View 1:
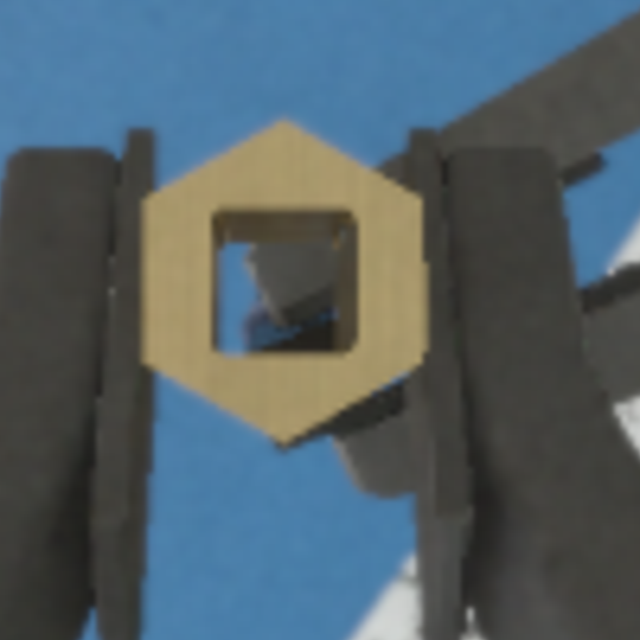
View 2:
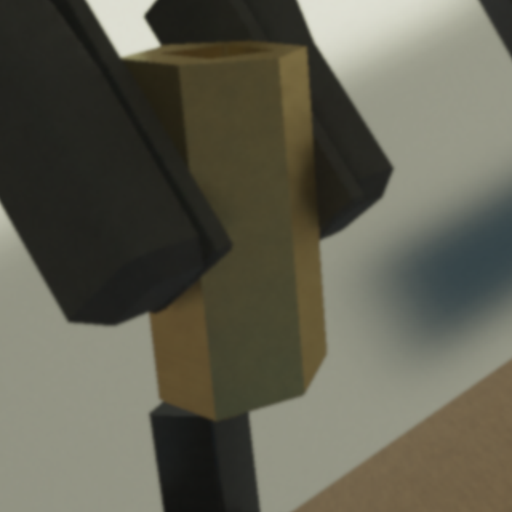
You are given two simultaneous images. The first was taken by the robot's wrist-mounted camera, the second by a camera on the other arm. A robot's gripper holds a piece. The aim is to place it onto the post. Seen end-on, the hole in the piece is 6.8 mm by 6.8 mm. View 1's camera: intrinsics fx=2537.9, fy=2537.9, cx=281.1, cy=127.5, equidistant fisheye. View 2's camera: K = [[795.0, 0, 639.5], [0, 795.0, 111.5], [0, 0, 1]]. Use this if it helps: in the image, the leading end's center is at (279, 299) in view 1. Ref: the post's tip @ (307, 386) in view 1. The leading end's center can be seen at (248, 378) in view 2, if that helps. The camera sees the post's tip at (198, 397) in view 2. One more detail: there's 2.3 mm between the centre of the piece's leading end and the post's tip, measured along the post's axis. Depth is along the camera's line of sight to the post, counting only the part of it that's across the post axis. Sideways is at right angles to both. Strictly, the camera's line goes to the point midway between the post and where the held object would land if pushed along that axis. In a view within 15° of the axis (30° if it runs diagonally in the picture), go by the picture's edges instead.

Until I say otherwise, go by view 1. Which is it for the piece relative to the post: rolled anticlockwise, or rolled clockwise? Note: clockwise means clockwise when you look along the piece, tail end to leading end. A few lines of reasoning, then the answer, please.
Across its leading end, its midline runs from (168, 299) to (389, 299)
Matched to the post, that would run from (176, 339) to (381, 259)
So it's rolled about 21° clockwise
=> Clockwise

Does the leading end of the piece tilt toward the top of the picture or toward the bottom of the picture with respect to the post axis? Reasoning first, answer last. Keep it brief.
Leading end at (279, 299)
30 mm back along its center line: (283, 282)
If it were straight, that would be at (278, 308)
The difference has a component of 26.5 px toward the top of the picture
At about 21.43 px/mm, that's 26.5 / 21.43 = 1.2 mm
Its tail end leans asin(1.2 / 30) = 2° that way, so its leading end points toward the bottom of the picture
=> Down

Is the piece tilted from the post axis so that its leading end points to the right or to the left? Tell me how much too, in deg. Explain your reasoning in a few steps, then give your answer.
Leading end at (279, 299)
30 mm back along its center line: (283, 282)
If it were straight, that would be at (278, 308)
The difference has a component of 4.6 px to the right
At about 21.45 px/mm, that's 4.6 / 21.45 = 0.2 mm
Its tail end leans asin(0.2 / 30) = 0° that way
=> 0°

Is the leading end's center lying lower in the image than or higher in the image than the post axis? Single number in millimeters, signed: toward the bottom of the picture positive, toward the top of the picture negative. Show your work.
Leading end at (279, 299), post at (307, 386)
Gap along the axis ≈ 2.3 mm
Pushed straight on, it lands at (279, 299)
Its miss has a component of 87.0 px toward the top of the picture
Scale that way ≈ 16.82 px/mm
Offset = 87.0 / 16.82 = 5.2 mm
=> -5.2
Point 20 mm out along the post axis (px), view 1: (311, 404)
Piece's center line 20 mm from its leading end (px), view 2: (229, 181)
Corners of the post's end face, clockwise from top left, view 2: (146, 415), (187, 380), (247, 381), (211, 416)
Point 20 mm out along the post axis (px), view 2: (173, 202)
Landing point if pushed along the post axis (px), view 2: (250, 400)

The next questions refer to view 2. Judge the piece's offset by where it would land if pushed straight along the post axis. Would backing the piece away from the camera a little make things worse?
No

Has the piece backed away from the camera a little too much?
No

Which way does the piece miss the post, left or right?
right
